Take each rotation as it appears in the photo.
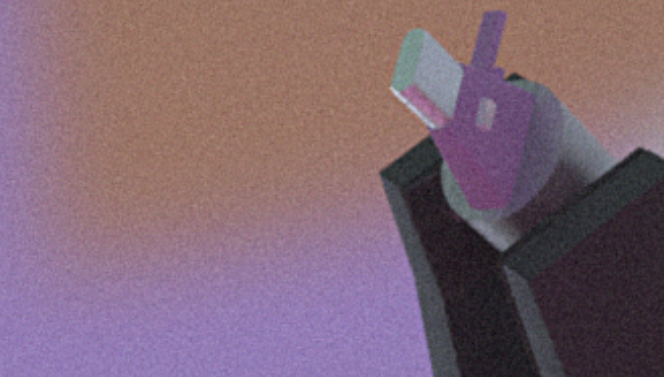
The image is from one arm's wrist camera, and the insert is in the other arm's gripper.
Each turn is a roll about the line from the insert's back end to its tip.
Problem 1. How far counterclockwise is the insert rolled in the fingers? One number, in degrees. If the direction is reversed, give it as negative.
31

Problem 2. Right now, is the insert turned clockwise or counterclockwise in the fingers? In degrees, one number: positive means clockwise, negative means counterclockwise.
-31
